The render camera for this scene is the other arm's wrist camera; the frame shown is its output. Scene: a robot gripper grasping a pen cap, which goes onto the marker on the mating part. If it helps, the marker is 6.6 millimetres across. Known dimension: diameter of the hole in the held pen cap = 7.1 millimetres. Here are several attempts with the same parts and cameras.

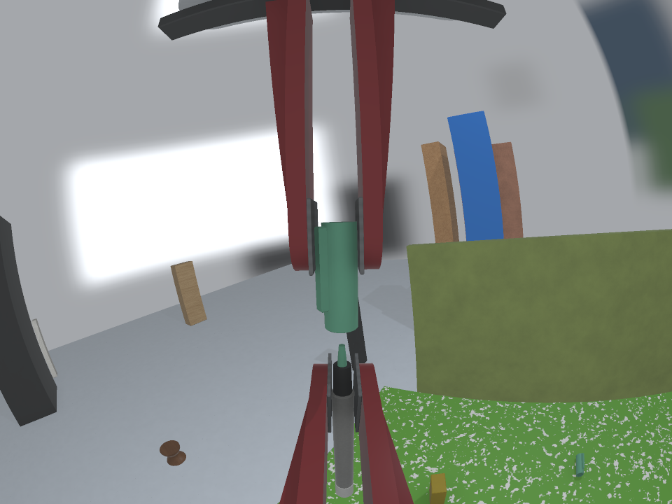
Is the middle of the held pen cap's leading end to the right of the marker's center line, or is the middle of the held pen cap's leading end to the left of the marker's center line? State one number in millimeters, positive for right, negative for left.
0.0
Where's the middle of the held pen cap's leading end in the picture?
[341, 326]

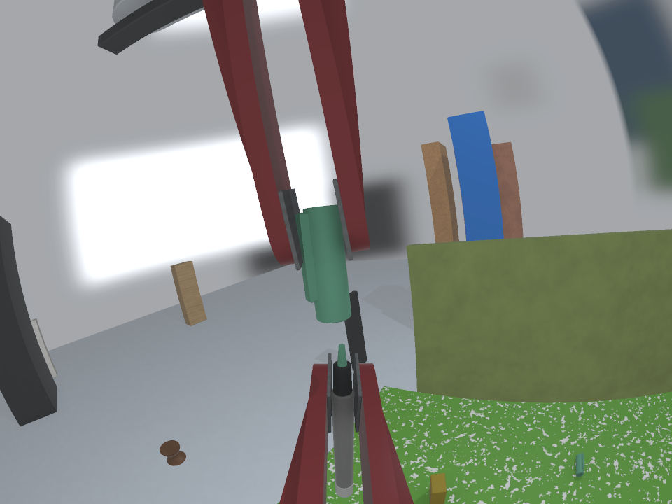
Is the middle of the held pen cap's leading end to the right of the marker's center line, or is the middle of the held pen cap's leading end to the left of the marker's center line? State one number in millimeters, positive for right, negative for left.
-2.1
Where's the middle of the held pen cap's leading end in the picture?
[334, 317]

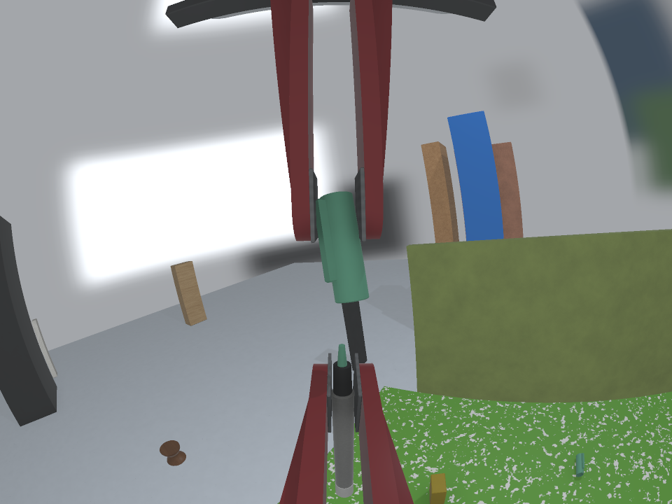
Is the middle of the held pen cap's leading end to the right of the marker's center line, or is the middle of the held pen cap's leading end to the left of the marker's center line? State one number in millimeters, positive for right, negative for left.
3.4
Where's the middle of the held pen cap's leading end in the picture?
[352, 300]

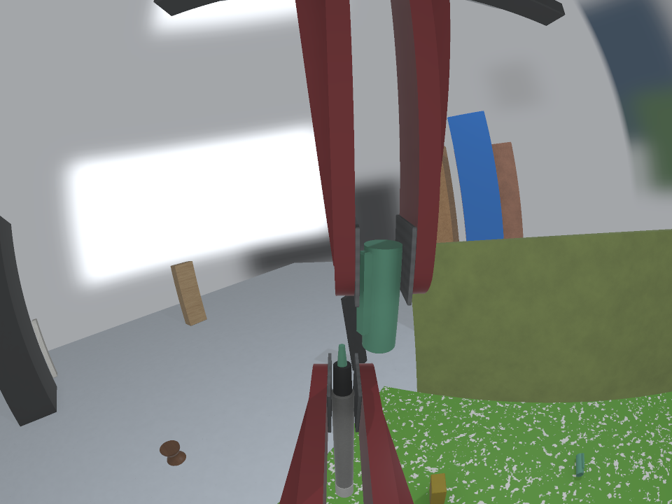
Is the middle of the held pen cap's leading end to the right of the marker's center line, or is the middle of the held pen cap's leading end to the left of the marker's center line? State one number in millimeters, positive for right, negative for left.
11.6
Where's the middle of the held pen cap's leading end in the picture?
[378, 344]

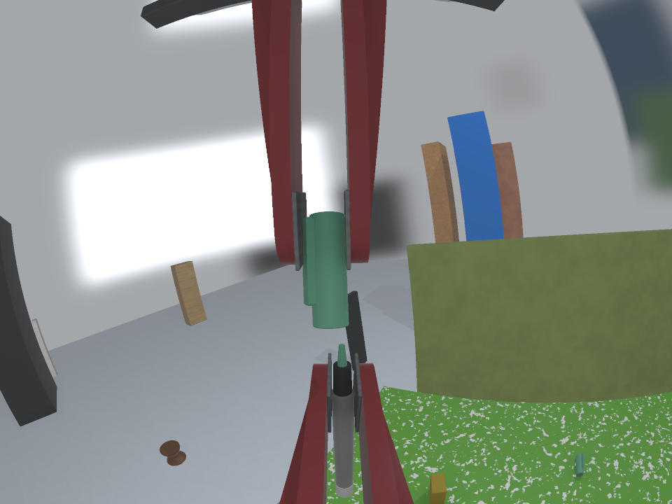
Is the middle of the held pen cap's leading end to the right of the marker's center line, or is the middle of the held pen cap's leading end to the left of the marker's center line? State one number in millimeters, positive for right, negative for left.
-3.2
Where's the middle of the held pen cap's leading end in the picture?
[330, 325]
